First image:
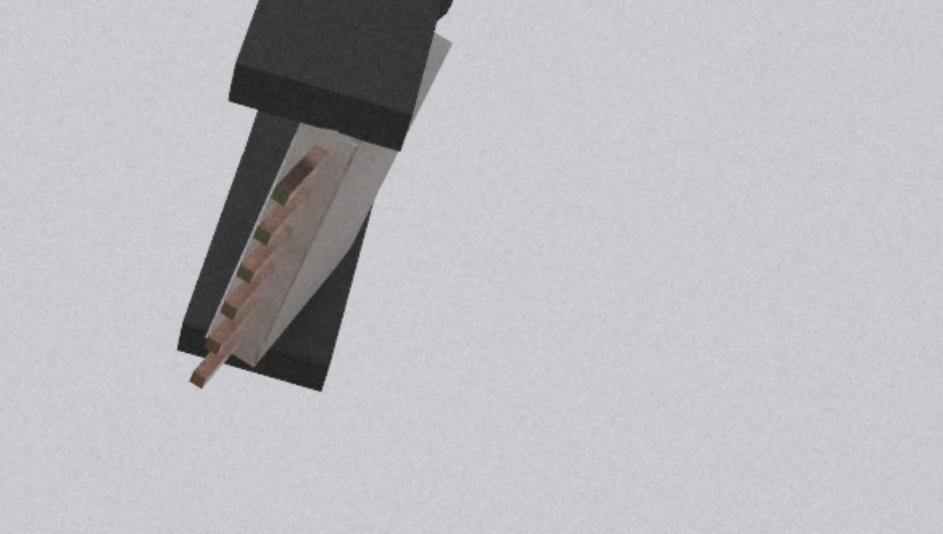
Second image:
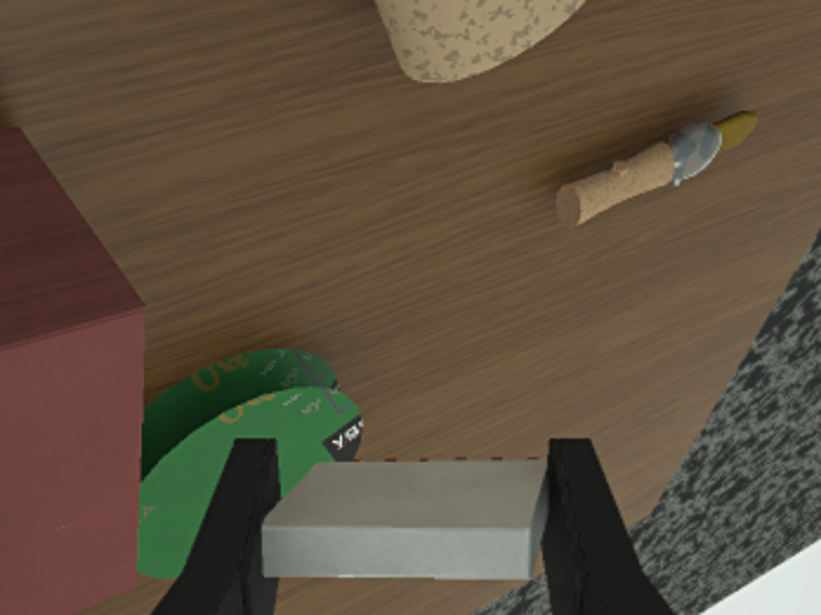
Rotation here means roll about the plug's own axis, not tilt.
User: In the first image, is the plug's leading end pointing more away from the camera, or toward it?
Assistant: Toward

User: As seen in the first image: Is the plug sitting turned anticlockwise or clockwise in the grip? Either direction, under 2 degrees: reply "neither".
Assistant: Clockwise

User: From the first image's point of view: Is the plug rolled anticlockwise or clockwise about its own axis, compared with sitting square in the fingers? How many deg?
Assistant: 4 degrees clockwise

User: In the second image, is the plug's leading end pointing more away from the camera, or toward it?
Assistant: Away
